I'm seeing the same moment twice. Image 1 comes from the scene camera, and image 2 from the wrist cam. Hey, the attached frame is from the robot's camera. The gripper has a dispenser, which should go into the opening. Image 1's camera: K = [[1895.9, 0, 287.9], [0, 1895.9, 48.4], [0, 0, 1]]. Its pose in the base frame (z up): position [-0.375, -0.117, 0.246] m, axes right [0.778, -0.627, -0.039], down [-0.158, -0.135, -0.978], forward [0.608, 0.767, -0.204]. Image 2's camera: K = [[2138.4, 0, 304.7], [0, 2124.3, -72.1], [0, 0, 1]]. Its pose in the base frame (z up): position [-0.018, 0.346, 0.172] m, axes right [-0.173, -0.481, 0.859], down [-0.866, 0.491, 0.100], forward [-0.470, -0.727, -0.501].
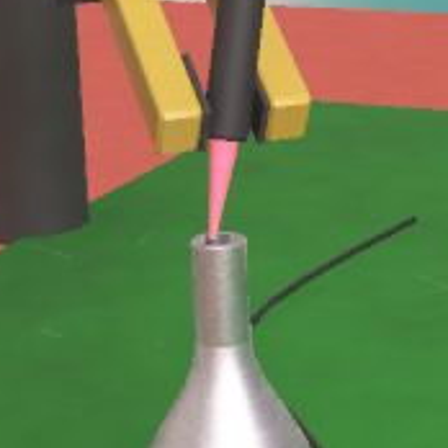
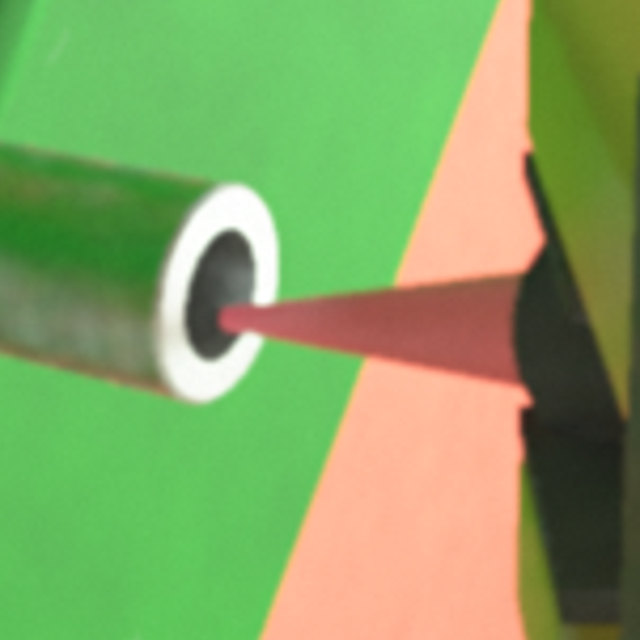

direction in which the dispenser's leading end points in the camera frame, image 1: [-0.12, 0.99, 0.01]
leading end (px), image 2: (228, 318)
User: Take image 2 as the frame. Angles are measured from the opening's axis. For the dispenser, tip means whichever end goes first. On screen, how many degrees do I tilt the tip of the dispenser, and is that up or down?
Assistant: 8°, up
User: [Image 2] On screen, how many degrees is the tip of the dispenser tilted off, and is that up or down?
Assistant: 8°, down
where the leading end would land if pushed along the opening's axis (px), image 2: (223, 317)
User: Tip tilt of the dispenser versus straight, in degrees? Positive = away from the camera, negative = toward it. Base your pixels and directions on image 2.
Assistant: +12°
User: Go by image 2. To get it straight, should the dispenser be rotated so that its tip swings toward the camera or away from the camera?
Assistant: Toward the camera
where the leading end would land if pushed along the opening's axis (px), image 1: (212, 240)
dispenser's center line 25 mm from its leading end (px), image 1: (224, 141)
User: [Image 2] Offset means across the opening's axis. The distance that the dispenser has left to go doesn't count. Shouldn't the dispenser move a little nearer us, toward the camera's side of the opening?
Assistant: Yes
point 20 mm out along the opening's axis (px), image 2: (501, 356)
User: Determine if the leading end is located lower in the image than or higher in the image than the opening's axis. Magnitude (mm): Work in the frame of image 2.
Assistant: 1.4 mm lower
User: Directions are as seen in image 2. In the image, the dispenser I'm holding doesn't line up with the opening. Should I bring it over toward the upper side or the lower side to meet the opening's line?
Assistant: upper
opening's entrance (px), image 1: (218, 239)
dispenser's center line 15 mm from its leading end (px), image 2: (412, 325)
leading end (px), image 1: (212, 239)
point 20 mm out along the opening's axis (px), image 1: (214, 163)
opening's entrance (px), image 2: (221, 294)
